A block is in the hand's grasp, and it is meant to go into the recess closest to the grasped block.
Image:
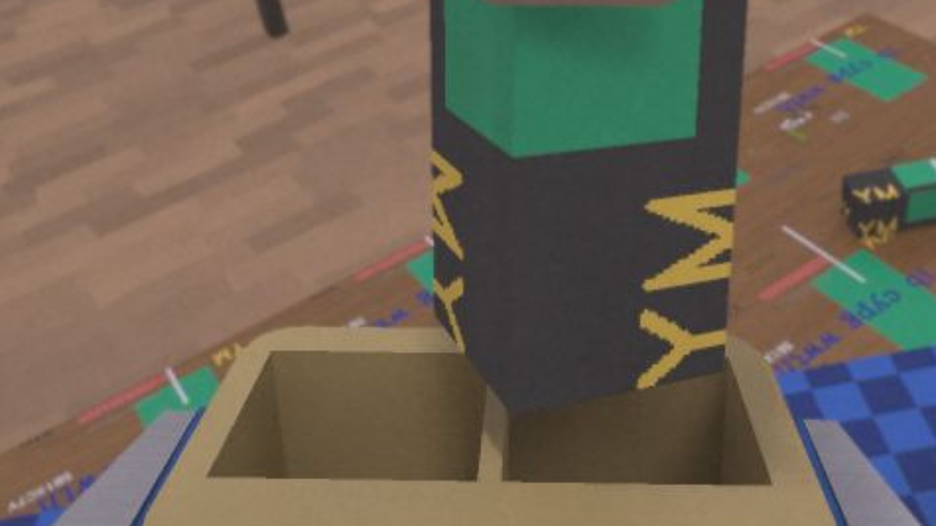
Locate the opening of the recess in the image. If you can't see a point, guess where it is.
(627, 412)

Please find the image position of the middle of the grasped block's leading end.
(571, 344)

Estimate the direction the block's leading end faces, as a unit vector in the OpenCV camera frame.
[-0.01, 0.96, 0.27]

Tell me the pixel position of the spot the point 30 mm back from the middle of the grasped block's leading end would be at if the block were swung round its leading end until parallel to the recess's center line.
(577, 74)

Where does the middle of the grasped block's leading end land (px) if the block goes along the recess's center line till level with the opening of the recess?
(569, 412)

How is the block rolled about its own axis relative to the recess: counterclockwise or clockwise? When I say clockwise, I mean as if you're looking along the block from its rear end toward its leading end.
counterclockwise

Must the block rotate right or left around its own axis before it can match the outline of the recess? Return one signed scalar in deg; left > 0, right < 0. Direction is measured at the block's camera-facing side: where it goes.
23.6

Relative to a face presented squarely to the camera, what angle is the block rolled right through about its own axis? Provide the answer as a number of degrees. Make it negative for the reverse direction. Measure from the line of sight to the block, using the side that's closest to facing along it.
25.7

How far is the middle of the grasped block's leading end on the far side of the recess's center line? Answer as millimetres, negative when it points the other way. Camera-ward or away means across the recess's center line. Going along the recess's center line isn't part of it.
-0.6

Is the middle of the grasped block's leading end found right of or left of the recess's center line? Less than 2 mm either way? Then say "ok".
left

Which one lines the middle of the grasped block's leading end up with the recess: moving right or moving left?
right
